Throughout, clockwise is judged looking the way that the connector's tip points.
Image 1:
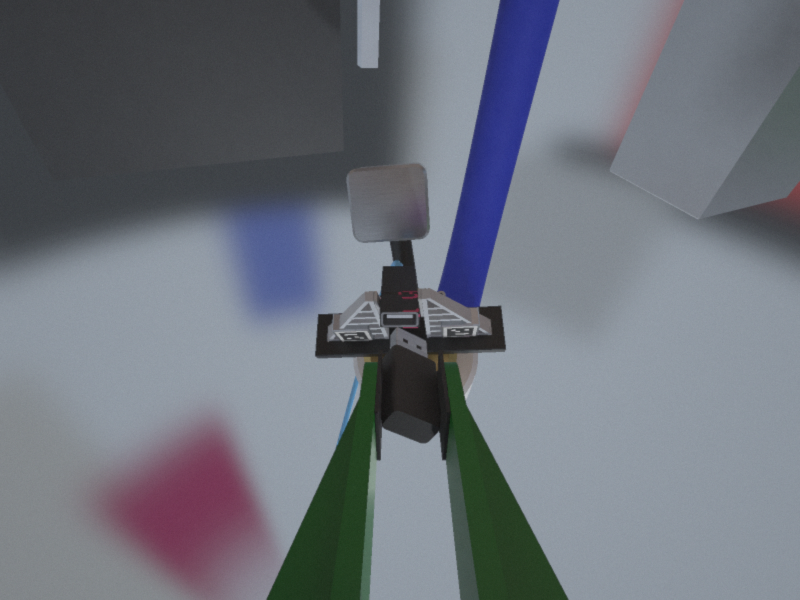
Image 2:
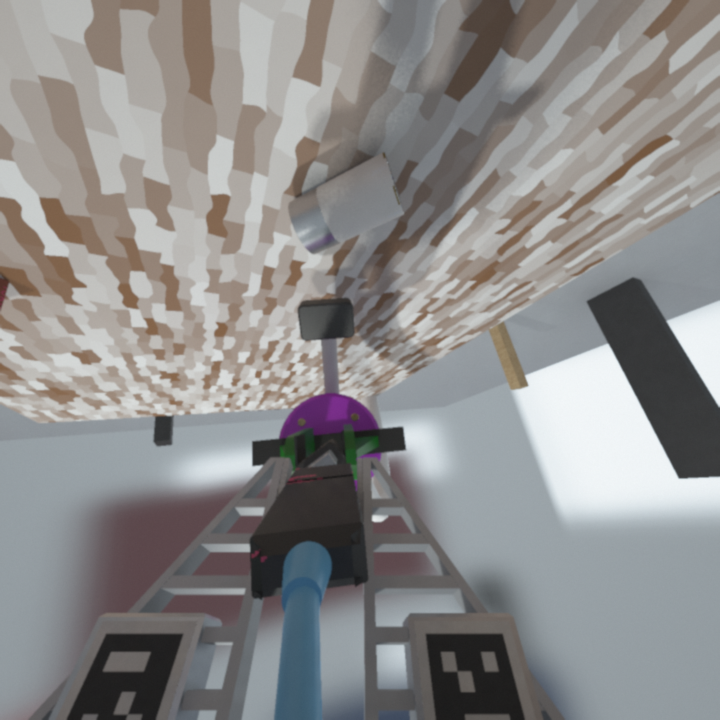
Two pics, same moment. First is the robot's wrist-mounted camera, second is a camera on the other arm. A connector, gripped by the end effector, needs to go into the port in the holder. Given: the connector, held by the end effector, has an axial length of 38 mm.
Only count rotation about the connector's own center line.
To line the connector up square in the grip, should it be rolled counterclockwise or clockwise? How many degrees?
Counterclockwise, 31 degrees
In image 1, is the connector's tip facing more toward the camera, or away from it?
Away
